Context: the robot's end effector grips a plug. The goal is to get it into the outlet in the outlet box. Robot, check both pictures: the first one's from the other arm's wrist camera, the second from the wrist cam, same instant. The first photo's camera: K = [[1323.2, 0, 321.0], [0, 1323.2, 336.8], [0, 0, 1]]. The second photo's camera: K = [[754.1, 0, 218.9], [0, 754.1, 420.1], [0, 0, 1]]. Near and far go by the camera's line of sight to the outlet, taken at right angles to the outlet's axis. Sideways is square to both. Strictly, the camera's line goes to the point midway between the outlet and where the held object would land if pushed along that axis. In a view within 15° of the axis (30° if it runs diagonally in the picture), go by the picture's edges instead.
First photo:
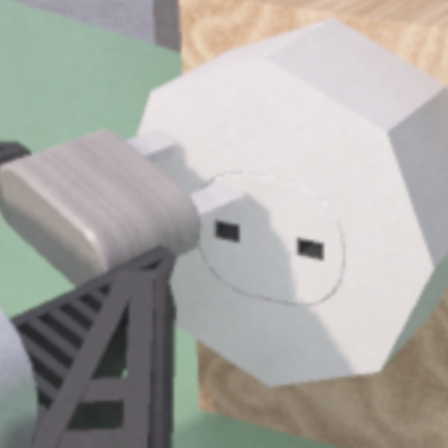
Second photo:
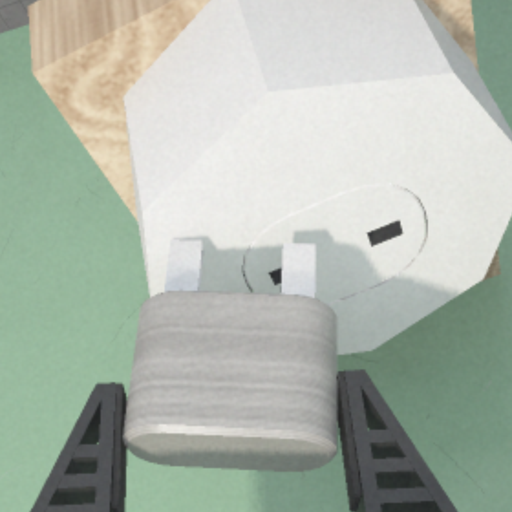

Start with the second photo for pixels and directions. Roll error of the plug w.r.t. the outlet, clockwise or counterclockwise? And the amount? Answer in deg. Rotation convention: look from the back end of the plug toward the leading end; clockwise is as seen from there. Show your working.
Across its leading end, its midline runs from (171, 244) to (315, 248)
Matched to the outlet, that would run from (177, 259) to (312, 232)
So it's rolled about 20° clockwise
Answer: Clockwise, 20°
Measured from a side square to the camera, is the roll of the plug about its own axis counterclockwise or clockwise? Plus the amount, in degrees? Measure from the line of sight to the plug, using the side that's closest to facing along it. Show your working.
Across its leading end, its midline runs from (171, 244) to (315, 248)
Square to the camera, that would run from (171, 241) to (314, 251)
So it's rolled about 3° counterclockwise
Answer: Counterclockwise, 3°
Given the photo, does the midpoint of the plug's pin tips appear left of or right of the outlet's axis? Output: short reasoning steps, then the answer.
Leading end at (242, 246), outlet at (335, 253)
Gap along the axis ≈ 3.6 mm
Pushed straight in, it lands at (239, 233)
Its miss has a component of 85.7 px left
Scale that way ≈ 4.92 px/mm
Offset = 85.7 / 4.92 = 17.4 mm
Answer: Left
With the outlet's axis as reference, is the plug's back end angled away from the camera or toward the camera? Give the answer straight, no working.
Away
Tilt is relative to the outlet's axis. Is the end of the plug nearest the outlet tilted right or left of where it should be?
right
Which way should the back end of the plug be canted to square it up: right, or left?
It should be canted right.
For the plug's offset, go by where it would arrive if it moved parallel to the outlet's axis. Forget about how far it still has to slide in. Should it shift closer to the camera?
No
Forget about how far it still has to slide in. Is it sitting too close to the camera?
Yes
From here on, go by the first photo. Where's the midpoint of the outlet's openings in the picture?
(268, 240)
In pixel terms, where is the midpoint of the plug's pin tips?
(199, 168)
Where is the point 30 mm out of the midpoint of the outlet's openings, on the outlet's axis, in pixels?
(202, 292)
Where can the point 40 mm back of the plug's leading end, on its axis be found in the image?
(61, 224)
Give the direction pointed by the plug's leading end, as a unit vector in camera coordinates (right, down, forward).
[0.66, -0.38, 0.65]
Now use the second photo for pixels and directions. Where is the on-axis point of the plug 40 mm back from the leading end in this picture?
(230, 430)
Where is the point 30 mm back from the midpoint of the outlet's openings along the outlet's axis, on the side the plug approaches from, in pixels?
(373, 366)
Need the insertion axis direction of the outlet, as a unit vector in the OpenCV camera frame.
[-0.17, -0.84, 0.52]
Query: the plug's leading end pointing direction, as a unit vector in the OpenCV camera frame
[0.07, -0.90, 0.42]
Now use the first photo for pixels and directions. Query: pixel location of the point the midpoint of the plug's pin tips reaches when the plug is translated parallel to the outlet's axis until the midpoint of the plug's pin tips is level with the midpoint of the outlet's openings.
(206, 163)
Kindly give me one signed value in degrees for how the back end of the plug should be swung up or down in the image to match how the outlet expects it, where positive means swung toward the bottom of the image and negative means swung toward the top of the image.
+9°
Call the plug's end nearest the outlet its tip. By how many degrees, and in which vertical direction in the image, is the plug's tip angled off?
9° down
